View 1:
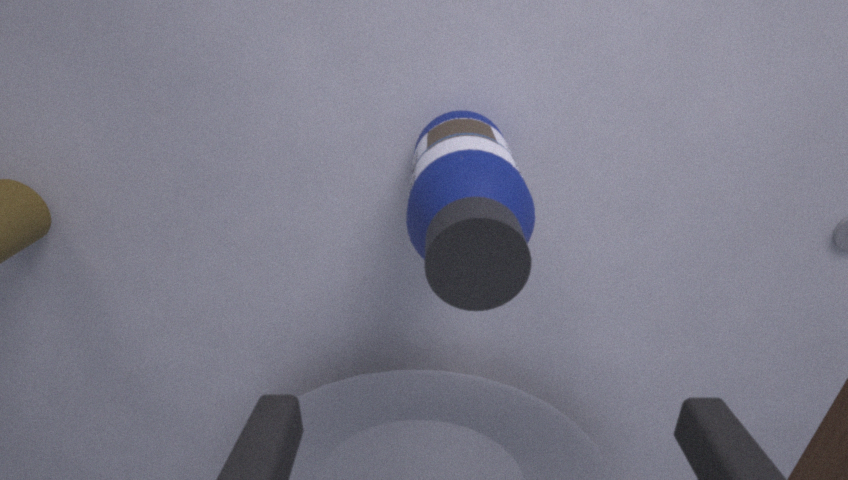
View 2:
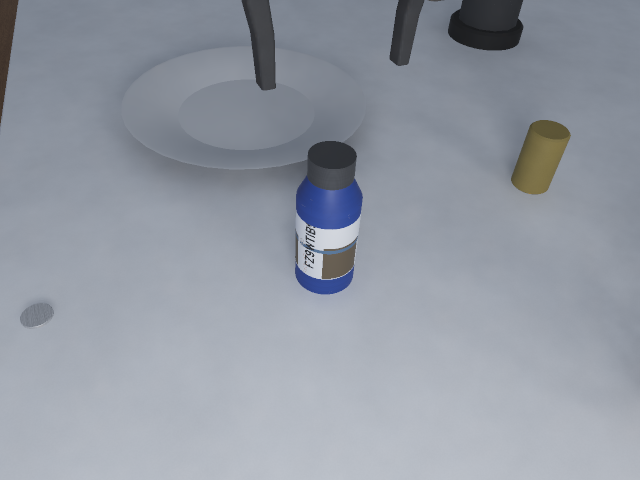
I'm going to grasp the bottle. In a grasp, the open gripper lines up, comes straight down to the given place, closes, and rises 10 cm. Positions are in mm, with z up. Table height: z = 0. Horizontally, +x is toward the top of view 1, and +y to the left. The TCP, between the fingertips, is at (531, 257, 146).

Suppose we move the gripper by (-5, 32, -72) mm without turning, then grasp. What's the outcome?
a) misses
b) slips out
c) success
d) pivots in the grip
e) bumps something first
e

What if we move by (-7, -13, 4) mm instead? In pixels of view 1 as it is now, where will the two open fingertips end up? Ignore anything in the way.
(368, 460) and (748, 464)

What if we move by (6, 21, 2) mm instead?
(174, 395) and (567, 398)

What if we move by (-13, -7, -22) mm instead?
(360, 388) and (656, 390)

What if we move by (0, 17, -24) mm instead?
(251, 334) and (554, 335)

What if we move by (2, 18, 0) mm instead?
(205, 406) and (582, 409)

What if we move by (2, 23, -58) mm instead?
(270, 255) and (511, 255)
